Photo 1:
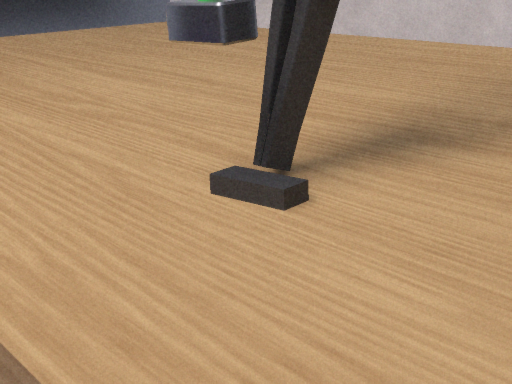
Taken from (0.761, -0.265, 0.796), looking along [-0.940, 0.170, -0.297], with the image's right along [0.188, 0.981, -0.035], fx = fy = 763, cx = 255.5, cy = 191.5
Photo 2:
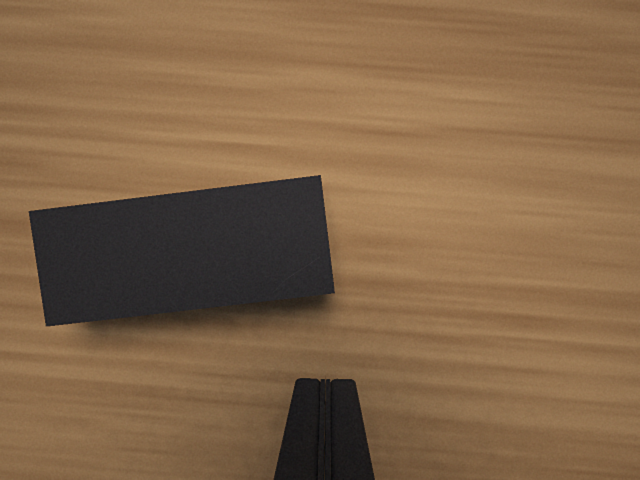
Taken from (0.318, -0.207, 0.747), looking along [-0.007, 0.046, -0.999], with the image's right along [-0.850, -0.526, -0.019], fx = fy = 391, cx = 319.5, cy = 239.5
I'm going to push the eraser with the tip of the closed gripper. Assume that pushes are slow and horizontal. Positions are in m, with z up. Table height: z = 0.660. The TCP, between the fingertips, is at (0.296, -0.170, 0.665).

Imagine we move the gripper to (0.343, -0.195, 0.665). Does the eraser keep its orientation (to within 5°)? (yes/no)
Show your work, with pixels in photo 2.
The push goes from (325, 422) to (195, 206).
In photo 2, it goes mostly up.
The center of mass is at (192, 249).
The push's line passes right of the center of mass.
Pushing up, right of the center of mass, turns it counterclockwise.
Answer: no
